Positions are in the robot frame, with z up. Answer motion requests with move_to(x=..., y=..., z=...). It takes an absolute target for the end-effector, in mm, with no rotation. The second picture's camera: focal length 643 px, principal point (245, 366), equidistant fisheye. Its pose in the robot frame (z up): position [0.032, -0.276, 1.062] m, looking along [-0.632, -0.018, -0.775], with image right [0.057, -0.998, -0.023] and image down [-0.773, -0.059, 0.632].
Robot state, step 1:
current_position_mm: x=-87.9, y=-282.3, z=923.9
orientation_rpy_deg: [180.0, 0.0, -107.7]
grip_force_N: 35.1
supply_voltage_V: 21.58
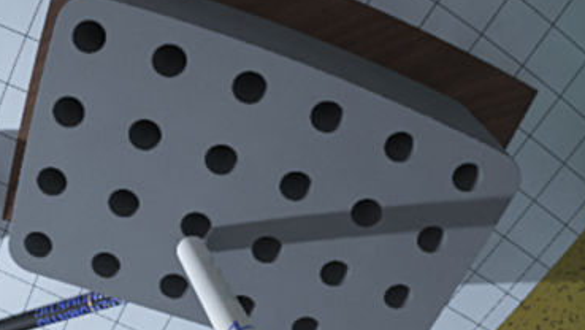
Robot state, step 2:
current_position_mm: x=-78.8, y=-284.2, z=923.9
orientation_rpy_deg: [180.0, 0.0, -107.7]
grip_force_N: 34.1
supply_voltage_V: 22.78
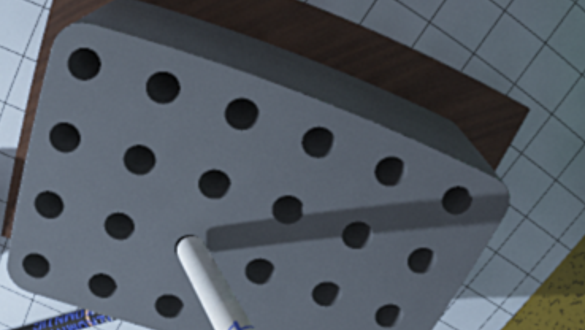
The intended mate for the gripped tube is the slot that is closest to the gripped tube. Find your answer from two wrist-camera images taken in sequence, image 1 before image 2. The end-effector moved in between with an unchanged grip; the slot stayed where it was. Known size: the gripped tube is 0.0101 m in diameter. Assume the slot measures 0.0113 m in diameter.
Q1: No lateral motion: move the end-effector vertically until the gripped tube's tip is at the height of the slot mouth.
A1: move_to(x=-78.8, y=-284.2, z=920.7)
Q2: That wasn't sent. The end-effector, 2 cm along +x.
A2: move_to(x=-58.8, y=-284.2, z=923.9)
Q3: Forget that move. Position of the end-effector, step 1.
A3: x=-87.9, y=-282.3, z=923.9
